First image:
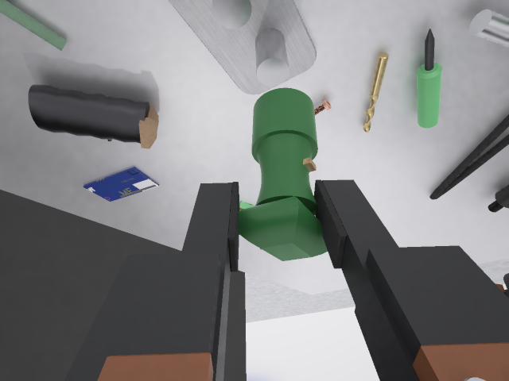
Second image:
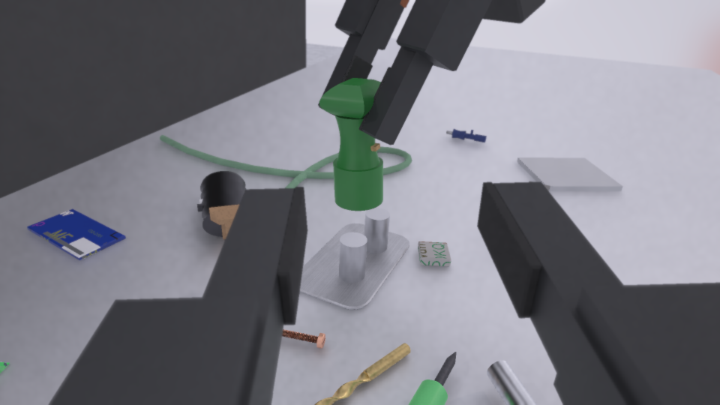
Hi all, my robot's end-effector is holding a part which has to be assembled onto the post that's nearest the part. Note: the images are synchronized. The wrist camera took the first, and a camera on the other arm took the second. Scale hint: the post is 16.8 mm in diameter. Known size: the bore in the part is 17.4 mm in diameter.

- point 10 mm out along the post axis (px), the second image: (354, 225)
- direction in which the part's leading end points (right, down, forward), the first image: [0.03, -0.87, 0.50]
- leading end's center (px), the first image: (283, 111)
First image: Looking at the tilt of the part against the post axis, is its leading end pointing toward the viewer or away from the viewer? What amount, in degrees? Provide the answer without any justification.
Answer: toward, 2°
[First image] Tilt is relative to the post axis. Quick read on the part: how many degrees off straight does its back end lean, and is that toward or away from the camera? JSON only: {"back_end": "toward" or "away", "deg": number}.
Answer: {"back_end": "away", "deg": 2}
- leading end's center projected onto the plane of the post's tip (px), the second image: (356, 241)
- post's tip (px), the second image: (353, 239)
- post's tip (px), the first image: (272, 72)
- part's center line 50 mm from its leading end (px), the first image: (285, 207)
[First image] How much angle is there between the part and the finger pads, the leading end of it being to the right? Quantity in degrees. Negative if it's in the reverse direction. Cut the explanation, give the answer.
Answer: 3
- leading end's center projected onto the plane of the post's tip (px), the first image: (278, 71)
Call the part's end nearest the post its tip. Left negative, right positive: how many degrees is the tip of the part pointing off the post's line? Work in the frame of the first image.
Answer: 4°
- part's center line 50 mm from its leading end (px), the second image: (357, 115)
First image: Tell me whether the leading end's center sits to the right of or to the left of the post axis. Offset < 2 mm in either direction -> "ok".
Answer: right
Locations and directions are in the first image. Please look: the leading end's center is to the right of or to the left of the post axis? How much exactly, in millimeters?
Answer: right, 3.1 mm
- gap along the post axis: 28.7 mm
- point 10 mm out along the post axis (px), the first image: (274, 85)
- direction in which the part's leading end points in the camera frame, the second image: [0.02, 0.90, 0.44]
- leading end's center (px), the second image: (358, 200)
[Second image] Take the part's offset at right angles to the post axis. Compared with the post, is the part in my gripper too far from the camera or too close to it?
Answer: It's too close to the camera.
